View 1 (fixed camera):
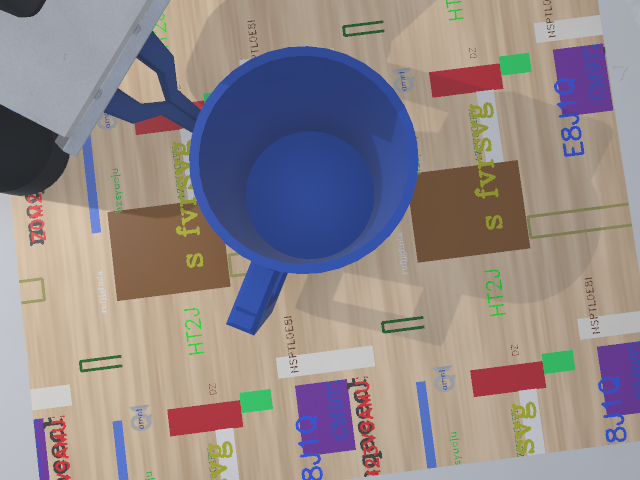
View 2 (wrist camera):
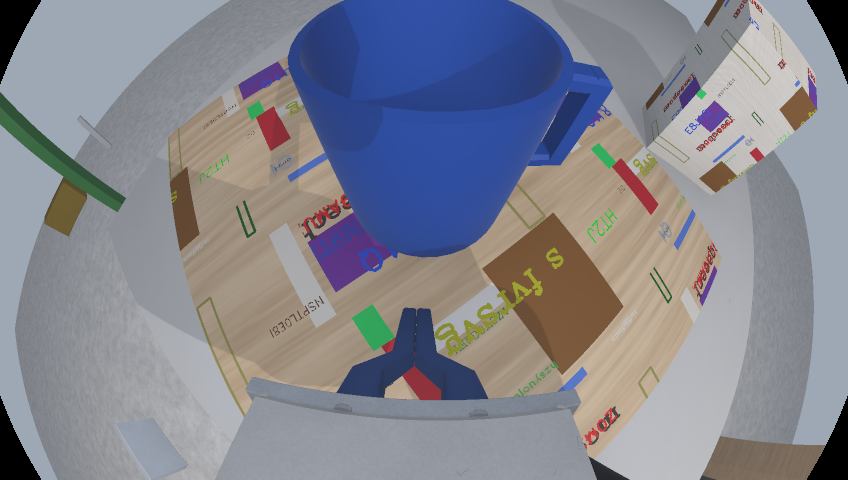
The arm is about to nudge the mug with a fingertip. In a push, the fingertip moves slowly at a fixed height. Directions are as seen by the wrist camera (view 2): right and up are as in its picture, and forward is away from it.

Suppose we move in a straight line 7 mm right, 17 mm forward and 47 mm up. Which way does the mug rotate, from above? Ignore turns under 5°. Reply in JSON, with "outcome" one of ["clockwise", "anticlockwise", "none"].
{"outcome": "none"}
